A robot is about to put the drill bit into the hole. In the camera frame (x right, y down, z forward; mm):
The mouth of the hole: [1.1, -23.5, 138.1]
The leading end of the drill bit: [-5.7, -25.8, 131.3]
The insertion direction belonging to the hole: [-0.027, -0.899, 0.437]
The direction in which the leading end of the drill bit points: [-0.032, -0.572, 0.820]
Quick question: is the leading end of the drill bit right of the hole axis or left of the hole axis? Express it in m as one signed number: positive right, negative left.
-0.007

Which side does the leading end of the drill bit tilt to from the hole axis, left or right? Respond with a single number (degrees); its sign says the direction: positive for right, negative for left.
-0.5

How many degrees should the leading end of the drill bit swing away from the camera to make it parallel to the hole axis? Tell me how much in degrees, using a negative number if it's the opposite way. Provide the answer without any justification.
-29.1

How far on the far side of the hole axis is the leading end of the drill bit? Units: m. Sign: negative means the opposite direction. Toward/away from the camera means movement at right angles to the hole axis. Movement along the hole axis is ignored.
-0.007
